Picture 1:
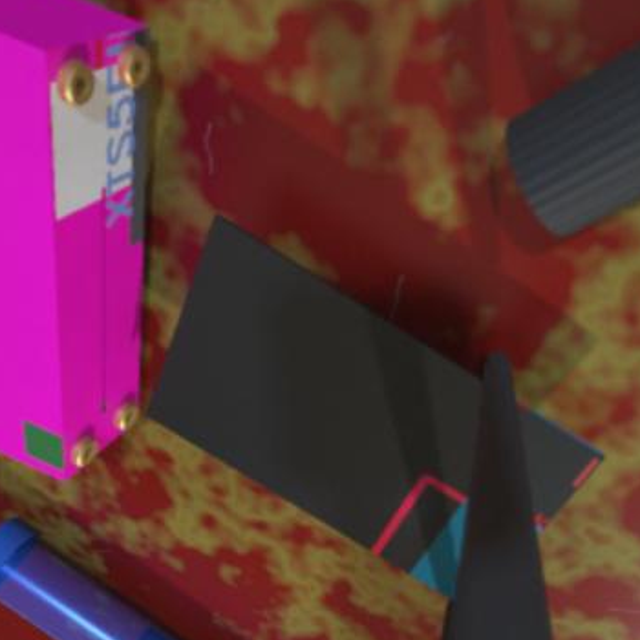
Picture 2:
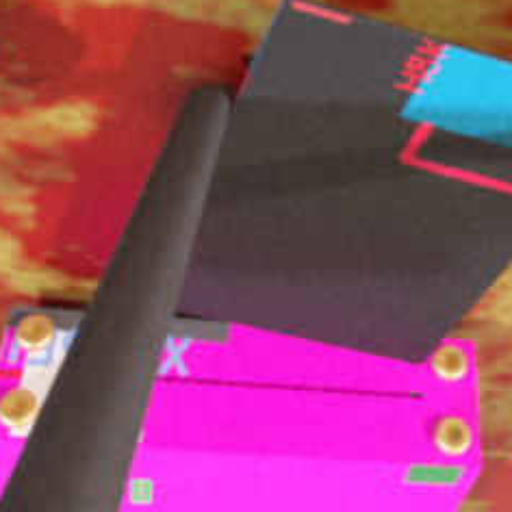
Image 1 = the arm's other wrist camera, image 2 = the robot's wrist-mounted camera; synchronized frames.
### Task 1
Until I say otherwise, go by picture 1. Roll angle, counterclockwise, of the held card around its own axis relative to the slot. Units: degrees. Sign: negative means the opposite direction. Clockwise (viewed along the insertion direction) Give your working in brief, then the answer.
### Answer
Across its tip, its midline runs from [147, 410] to [213, 219]
Matched to the slot, that would run from [151, 406] to [209, 222]
So it's rolled about 3° clockwise
Answer: -3

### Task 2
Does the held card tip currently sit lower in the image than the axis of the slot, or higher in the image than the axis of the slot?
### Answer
Higher

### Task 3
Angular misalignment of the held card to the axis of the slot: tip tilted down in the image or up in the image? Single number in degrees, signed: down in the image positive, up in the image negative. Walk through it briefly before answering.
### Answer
Tip at [177, 323]
50 mm back along its center line: [386, 451]
If it were straight, that would be at [400, 420]
The difference has a component of 33.8 px down in the image
At about 4.92 px/mm, that's 33.8 / 4.92 = 6.9 mm
Its rear end leans asin(6.9 / 50) = 8° that way, so its tip points up in the image
Answer: -8

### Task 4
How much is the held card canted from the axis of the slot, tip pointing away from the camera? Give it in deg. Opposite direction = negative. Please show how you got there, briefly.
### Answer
If it were straight, the held card would be seen about 65° from end-on
It's seen about 73° from end-on
Its rear end leans 73 - 65 = 8° away from the camera, so its tip points towards the camera
Answer: -8

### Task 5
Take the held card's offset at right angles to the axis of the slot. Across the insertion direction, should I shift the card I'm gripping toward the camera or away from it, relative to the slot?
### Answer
I should shift it toward the camera.

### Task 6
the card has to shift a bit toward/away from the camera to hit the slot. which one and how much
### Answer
toward, 1.9 mm
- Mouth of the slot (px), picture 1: [104, 311]
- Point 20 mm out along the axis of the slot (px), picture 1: [192, 349]
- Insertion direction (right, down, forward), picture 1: [-0.91, -0.40, 0.08]
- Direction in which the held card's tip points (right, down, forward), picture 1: [-0.85, -0.52, -0.06]
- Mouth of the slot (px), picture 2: [283, 386]
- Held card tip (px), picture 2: [284, 333]
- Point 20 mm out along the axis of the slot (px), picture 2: [295, 339]
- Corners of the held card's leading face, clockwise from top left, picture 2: [149, 300], [412, 360], [412, 365], [148, 305]
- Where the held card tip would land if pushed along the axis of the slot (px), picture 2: [277, 366]
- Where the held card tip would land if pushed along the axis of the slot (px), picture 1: [116, 297]

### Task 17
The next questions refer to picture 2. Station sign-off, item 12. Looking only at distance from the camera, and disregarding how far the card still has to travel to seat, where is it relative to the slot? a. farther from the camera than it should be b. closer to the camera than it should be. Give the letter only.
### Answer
a
